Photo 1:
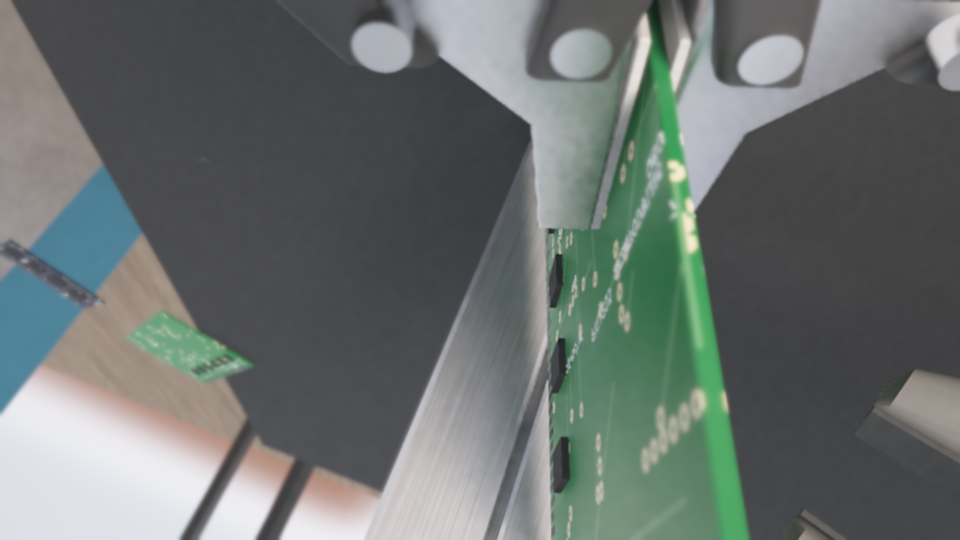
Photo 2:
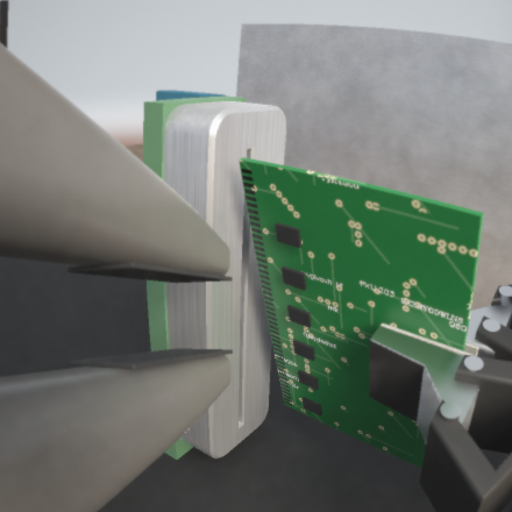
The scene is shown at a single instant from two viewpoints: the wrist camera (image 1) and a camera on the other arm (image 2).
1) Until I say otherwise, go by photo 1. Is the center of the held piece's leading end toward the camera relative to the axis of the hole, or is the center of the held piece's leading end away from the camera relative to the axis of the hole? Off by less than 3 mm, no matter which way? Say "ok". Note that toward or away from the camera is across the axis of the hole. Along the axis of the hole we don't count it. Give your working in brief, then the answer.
Photo 1: leading end at [551, 314], hole at [557, 327]
Photo 2: leading end at [266, 303], hole at [243, 304]
Let g be the gap along the axis, d the offset away from photo 1's camera, and s the offset to the right in photo 1
s ≈ -1.6 mm
In photo 1 it looks 1.7 mm out along the axis: 0.49 g + 0.87 d + 0.01 s = 1.7
In photo 2 it looks 6.3 mm out along the axis: 0.84 g + 0.33 d - 0.43 s = 6.3
Solving: g = 7.6 mm, d = -2.3 mm
Answer: ok

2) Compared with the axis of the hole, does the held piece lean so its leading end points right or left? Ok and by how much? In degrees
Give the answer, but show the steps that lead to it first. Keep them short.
Leading end at [551, 314]
20 mm back along its center line: [571, 250]
If it were straight, that would be at [565, 247]
The difference has a component of 5.9 px right
At about 6.92 px/mm, that's 5.9 / 6.92 = 0.9 mm
Its rear end leans asin(0.9 / 20) = 3° that way, so its leading end points left
Answer: left, 3 deg

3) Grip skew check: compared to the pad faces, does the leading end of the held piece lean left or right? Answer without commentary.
left

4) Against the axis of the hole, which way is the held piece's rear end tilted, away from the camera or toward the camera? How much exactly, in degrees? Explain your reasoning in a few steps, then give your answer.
Leading end at [551, 314]
20 mm back along its center line: [571, 250]
If it were straight, that would be at [565, 247]
The difference has a component of 1.3 px toward the camera
At about 5.57 px/mm, that's 1.3 / 5.57 = 0.2 mm
Its rear end leans asin(0.2 / 20) = 1° that way, so its leading end points away from the camera
Answer: toward, 1 deg

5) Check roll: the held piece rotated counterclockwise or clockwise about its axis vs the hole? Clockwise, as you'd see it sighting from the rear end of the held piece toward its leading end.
counterclockwise

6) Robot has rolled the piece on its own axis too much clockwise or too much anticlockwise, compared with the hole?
anticlockwise
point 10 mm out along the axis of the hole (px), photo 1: [564, 298]
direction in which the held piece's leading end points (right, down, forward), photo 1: [-0.04, 0.53, 0.85]
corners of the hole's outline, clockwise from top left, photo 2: [248, 156], [252, 156], [243, 419], [239, 421]
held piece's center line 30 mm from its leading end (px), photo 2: [350, 336]
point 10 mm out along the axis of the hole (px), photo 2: [269, 314]
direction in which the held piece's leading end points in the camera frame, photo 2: [-0.84, -0.31, 0.44]
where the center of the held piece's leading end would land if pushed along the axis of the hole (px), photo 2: [246, 296]
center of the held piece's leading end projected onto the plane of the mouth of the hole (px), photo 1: [546, 335]
